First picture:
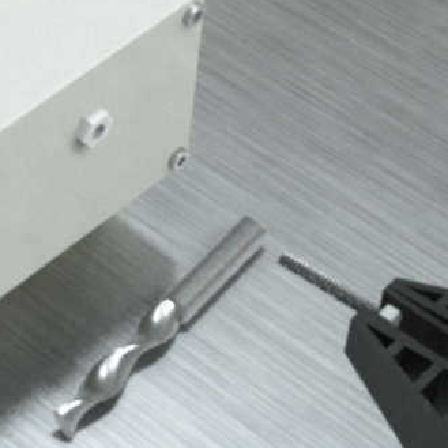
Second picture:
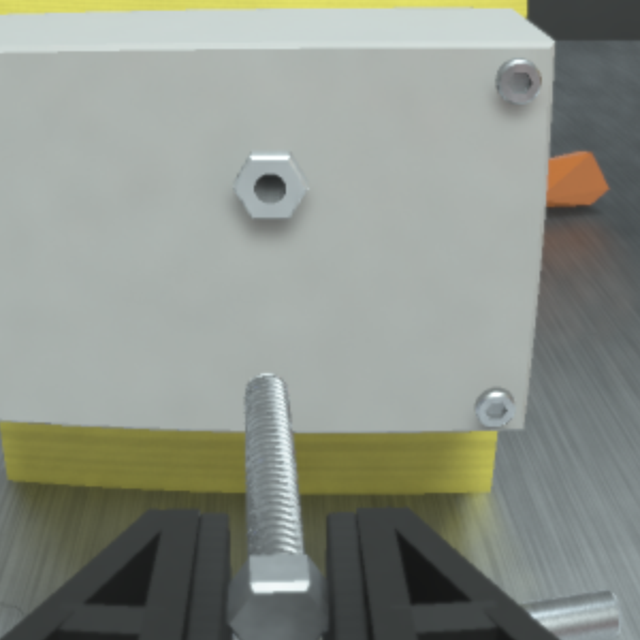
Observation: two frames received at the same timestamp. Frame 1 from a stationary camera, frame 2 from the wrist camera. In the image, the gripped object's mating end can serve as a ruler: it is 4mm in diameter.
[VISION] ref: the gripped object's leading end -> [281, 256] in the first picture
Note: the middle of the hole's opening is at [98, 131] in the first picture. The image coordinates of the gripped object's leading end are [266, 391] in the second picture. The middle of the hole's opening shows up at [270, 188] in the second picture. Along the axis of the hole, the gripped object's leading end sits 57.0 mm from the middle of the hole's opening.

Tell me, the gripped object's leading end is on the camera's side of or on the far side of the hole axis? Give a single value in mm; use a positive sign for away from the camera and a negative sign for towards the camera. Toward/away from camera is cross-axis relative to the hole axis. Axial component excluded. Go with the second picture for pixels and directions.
-0.3

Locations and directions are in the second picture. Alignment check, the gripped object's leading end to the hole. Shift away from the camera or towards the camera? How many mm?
Away, 0.3 mm

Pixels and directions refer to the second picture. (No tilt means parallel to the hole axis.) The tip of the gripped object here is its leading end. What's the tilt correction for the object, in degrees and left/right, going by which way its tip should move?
4° right

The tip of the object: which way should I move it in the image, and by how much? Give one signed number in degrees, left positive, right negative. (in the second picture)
-4°

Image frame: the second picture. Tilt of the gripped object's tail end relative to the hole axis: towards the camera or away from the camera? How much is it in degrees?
Towards, 2 degrees

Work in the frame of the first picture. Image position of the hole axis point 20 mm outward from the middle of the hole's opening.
[158, 175]

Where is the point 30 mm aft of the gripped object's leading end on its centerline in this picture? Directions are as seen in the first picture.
[390, 322]

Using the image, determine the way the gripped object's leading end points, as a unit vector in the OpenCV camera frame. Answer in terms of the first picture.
[-0.73, -0.47, 0.50]

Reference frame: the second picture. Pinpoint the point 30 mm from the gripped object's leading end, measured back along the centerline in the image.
[279, 612]

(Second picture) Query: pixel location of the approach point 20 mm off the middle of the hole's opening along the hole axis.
[263, 240]

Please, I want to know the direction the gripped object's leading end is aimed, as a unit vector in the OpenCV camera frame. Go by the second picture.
[0.02, -0.22, 0.98]

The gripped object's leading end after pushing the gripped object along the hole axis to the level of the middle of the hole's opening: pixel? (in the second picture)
[285, 188]

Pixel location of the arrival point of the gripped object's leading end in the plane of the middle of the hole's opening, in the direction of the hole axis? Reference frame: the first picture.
[105, 127]

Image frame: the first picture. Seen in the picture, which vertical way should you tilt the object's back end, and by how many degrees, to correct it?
Down, 5°

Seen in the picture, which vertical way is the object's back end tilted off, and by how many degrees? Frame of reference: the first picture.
Up, 5°
